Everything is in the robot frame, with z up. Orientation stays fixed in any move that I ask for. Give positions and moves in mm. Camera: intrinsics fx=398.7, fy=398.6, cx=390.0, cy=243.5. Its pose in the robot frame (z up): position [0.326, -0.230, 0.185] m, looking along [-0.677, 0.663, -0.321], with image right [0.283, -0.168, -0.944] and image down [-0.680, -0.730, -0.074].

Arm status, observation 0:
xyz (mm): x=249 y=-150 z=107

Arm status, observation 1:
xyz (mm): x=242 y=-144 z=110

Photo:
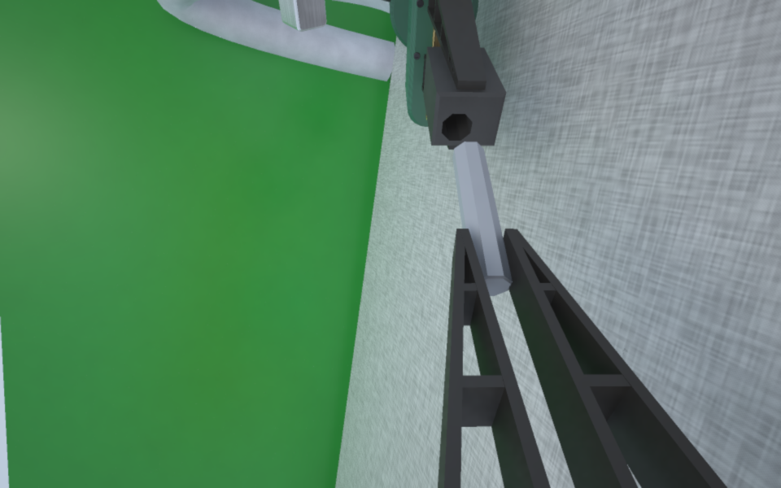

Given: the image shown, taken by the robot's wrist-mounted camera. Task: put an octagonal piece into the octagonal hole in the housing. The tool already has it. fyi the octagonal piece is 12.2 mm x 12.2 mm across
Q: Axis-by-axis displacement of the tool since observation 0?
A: x=-7 y=6 z=3
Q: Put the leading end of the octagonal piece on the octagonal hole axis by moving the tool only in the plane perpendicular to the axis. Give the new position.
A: x=237 y=-144 z=109
